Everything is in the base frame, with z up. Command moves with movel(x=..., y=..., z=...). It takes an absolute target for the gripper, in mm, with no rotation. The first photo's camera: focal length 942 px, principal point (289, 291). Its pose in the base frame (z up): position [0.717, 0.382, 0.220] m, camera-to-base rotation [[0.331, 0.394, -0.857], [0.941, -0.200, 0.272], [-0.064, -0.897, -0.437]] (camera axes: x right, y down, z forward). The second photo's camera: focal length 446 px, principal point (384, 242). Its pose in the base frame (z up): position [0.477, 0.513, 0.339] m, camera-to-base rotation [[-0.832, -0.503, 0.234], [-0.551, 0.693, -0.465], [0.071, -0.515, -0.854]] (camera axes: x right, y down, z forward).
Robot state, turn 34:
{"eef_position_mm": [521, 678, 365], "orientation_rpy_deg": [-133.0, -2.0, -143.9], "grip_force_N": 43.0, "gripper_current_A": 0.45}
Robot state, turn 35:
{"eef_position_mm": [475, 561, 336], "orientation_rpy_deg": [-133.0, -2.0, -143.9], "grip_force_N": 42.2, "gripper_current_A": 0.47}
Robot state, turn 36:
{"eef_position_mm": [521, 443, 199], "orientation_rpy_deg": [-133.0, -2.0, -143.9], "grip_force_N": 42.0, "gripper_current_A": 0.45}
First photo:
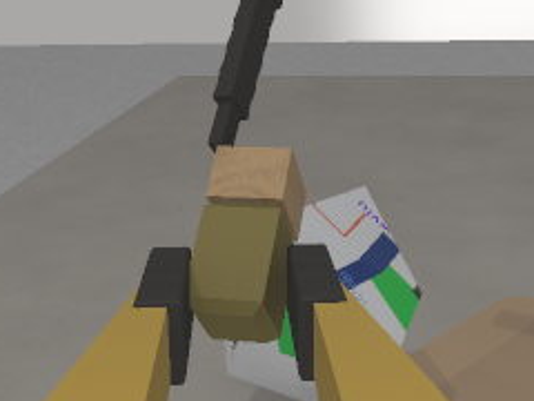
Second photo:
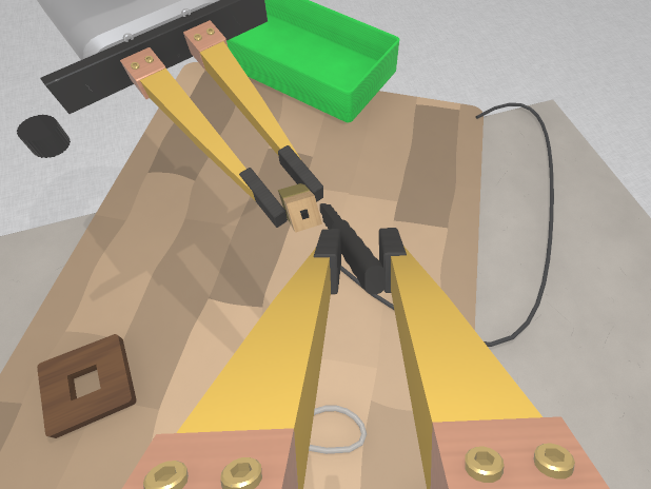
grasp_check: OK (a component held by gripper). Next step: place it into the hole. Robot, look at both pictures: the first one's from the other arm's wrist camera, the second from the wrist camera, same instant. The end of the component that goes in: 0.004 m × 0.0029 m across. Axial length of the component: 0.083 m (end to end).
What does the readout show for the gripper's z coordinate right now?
199

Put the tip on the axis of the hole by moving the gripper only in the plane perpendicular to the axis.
movel(x=525, y=451, z=198)

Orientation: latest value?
[-133.0, -2.0, -143.9]
